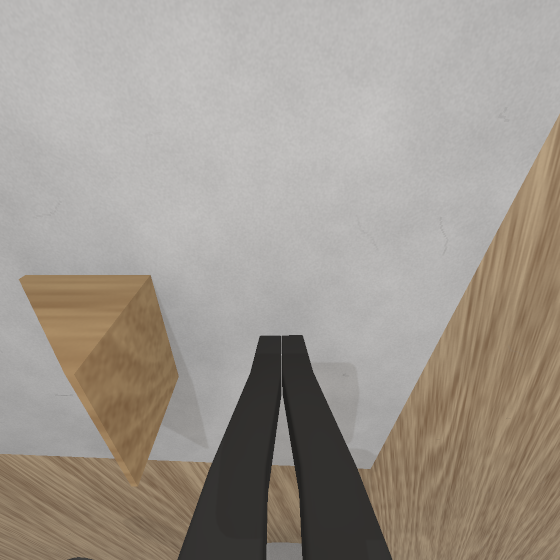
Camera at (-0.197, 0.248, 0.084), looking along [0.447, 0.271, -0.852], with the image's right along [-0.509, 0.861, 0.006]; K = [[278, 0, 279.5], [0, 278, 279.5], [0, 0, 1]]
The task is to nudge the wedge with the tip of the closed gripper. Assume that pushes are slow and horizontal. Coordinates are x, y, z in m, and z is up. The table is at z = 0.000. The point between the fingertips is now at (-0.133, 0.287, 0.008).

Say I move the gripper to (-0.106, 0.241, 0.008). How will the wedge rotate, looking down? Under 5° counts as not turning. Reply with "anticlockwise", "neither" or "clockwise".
neither
